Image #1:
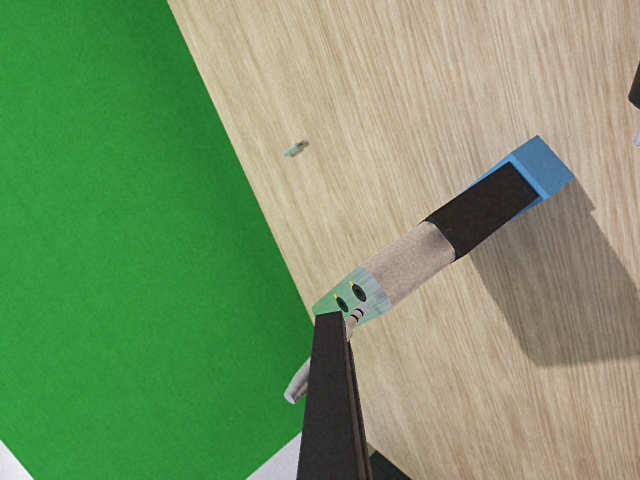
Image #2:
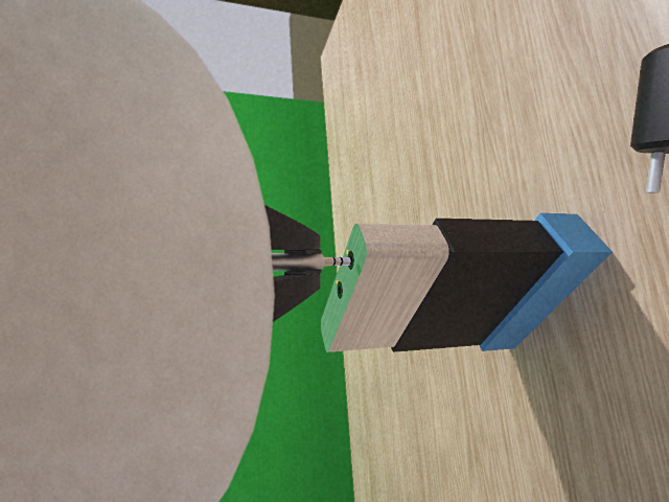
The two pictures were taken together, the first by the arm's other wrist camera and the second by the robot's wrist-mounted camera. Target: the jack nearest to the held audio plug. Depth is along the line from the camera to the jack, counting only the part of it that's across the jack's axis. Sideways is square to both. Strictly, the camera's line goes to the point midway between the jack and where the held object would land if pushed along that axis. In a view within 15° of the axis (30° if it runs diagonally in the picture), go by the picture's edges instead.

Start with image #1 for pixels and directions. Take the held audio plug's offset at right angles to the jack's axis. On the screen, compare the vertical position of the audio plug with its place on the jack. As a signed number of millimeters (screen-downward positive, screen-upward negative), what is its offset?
+5.1 mm
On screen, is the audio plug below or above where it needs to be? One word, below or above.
below
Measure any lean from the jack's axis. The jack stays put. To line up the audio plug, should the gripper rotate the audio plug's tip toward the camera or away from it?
Rotate the tip 11° toward the camera.
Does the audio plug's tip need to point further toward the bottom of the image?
Yes
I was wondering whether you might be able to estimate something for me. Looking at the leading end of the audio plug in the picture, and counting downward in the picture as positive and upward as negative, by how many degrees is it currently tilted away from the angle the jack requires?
-11°
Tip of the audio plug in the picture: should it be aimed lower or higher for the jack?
lower
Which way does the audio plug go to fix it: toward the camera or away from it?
Away from the camera, 4.7 mm.
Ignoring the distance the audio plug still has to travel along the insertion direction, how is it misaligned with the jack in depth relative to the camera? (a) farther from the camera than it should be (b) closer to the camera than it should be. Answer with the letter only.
b
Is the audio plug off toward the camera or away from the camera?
toward the camera
